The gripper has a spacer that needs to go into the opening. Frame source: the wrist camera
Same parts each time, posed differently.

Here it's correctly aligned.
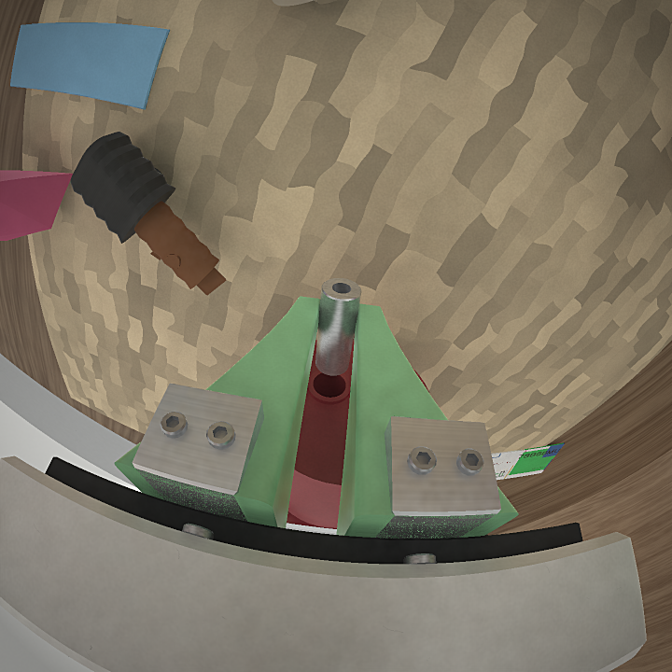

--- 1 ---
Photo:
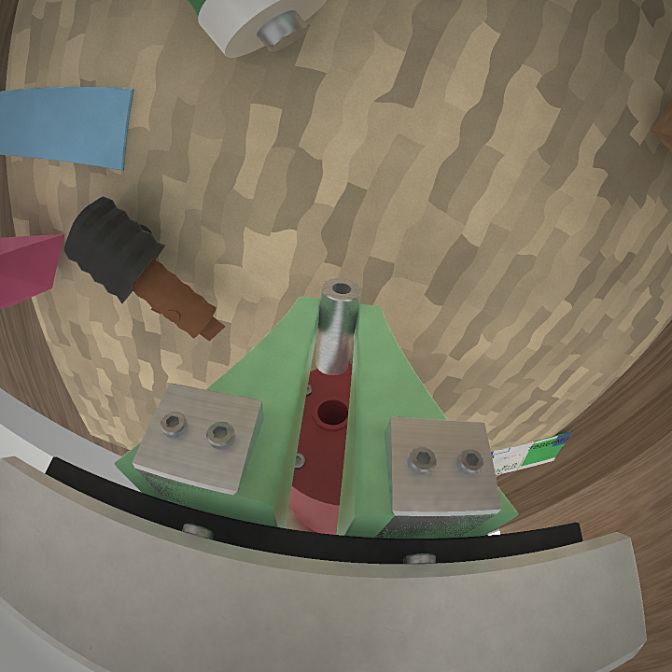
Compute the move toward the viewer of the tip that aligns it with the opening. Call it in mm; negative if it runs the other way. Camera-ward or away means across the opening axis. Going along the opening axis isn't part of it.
3.1
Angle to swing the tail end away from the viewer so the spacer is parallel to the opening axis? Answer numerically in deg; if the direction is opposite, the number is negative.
1
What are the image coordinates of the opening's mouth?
[332, 412]
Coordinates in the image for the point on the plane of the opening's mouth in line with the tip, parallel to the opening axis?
[332, 405]
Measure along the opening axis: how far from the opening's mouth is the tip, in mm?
25.4 mm

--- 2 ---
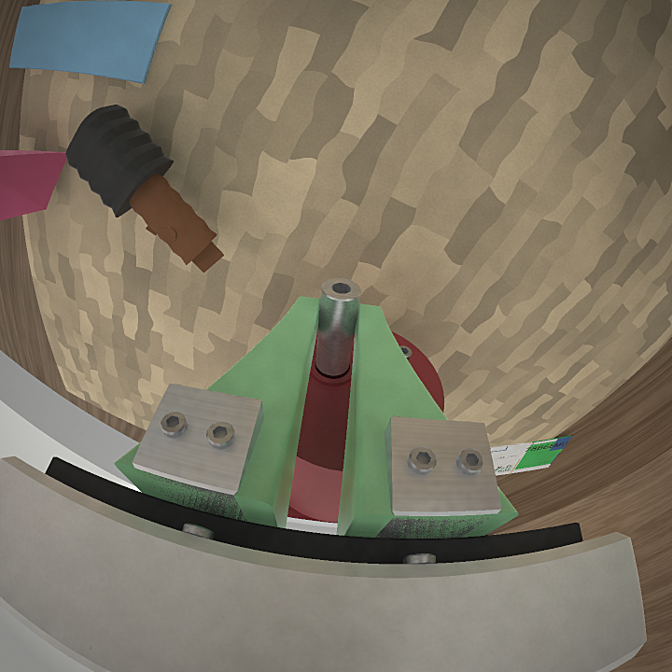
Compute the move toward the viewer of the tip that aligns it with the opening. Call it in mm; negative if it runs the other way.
0.0
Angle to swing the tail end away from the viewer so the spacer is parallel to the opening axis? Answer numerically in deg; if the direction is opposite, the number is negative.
0
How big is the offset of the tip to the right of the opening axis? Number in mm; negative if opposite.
-0.1
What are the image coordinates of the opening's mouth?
[332, 365]
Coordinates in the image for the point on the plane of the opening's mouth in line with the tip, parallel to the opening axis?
[332, 365]
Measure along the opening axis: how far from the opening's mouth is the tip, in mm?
1.2 mm

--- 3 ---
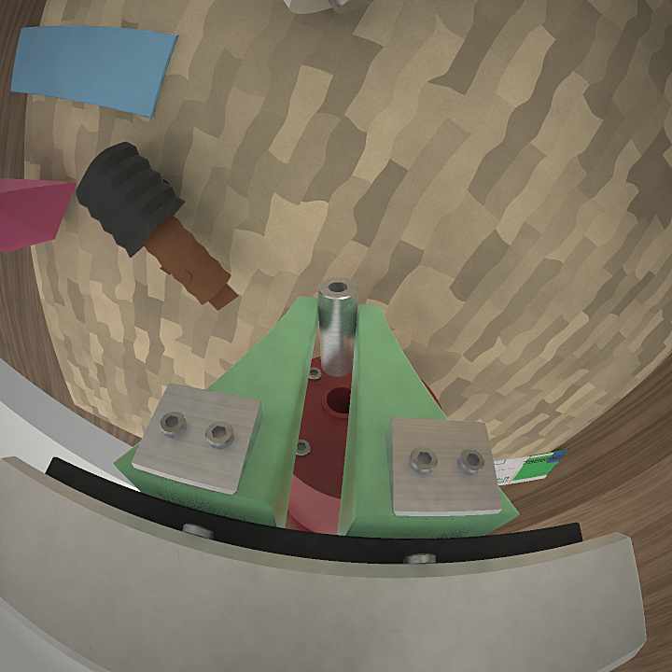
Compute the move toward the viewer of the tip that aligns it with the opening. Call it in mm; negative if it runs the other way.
3.1
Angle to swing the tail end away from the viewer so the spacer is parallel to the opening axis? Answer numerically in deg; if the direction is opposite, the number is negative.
-1
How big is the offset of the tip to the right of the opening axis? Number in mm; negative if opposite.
-3.8
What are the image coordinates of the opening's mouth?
[342, 400]
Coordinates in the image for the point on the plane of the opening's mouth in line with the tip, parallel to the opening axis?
[333, 391]
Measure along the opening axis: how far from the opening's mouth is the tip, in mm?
15.4 mm

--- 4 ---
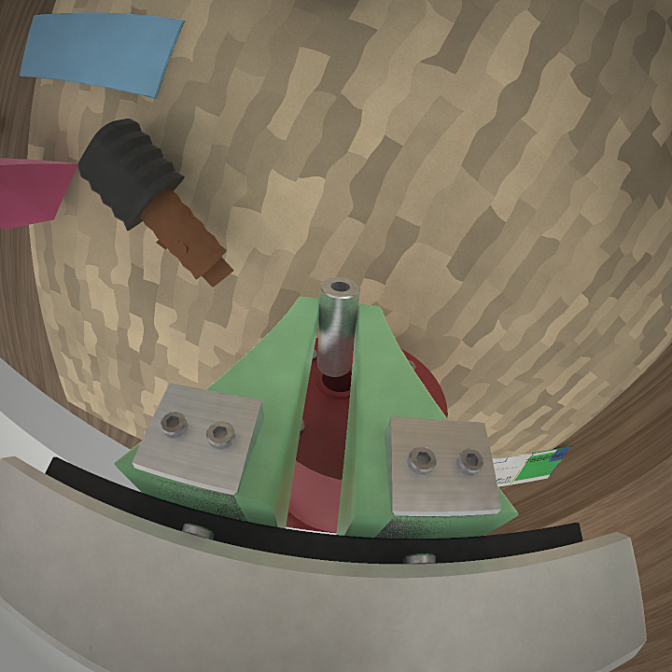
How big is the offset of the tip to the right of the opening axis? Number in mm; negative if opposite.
-2.5
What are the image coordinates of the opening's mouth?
[339, 379]
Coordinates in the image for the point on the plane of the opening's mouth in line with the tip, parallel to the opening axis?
[332, 378]
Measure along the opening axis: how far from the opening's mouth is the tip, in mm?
6.8 mm

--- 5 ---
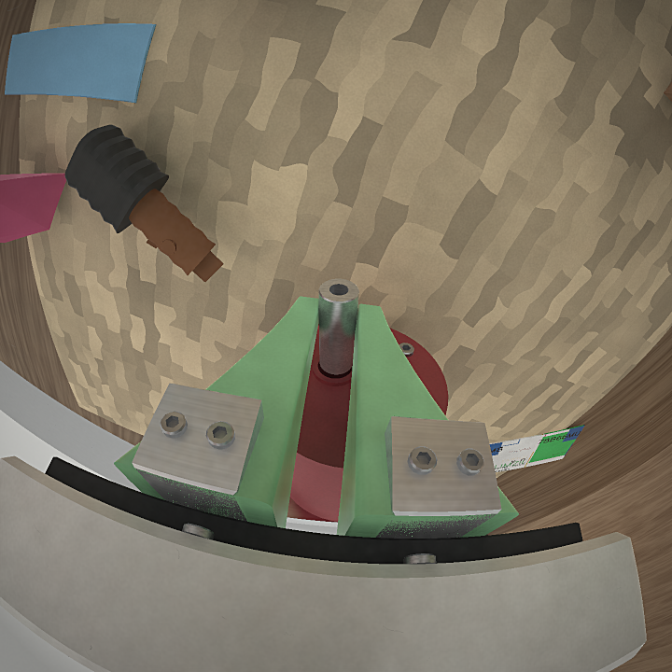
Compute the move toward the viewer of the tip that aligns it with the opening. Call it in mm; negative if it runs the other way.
-0.2
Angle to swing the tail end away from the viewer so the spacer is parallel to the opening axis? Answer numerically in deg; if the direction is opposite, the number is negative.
4
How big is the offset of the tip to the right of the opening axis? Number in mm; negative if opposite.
0.2
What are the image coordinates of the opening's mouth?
[335, 365]
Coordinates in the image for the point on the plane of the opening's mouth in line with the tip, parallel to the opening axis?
[335, 366]
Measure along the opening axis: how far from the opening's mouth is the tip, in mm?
2.2 mm

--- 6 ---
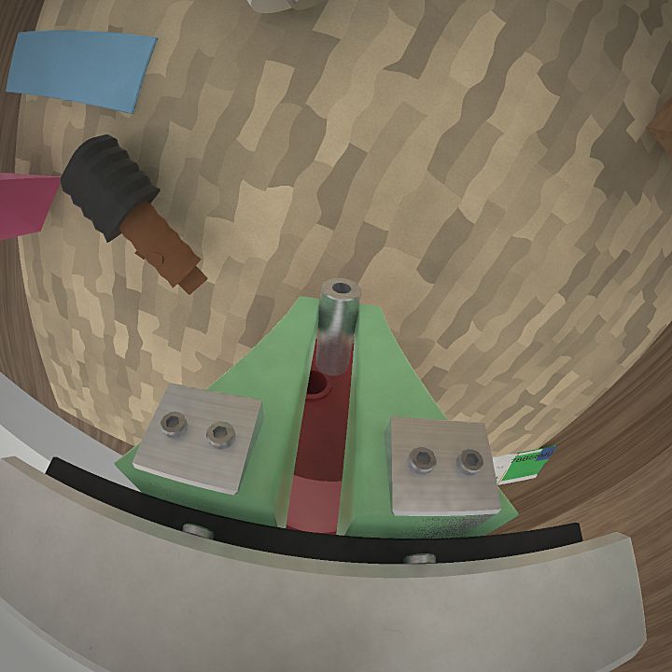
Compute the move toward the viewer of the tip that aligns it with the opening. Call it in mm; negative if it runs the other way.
-0.1
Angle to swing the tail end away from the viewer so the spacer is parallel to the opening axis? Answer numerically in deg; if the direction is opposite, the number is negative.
3
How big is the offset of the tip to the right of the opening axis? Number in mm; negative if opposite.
7.0
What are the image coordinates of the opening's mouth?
[310, 381]
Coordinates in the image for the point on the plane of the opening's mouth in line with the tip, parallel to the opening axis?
[329, 383]
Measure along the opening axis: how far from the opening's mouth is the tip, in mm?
10.6 mm

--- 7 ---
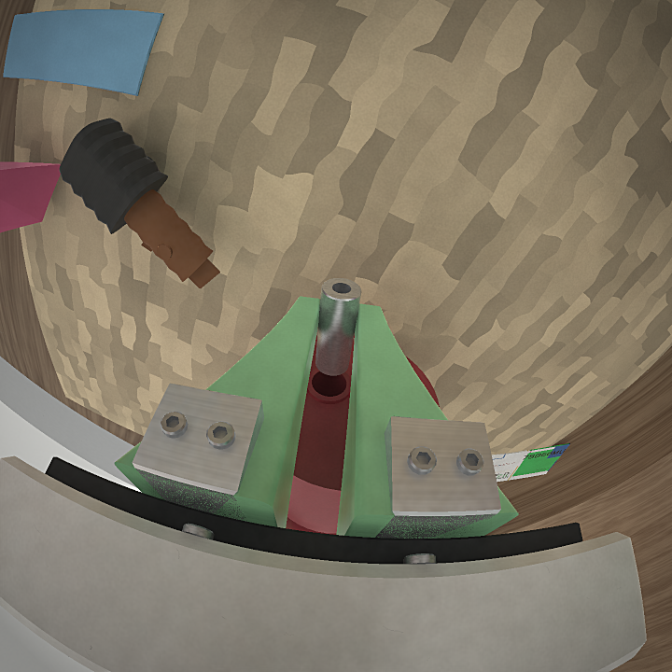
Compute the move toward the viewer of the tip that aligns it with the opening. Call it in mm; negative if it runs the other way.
4.1
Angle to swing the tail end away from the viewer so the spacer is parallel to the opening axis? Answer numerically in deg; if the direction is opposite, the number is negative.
0
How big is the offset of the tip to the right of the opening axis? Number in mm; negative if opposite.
0.2
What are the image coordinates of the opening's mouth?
[329, 382]
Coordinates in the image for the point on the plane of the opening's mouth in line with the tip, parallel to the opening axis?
[330, 373]
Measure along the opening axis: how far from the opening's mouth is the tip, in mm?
5.7 mm
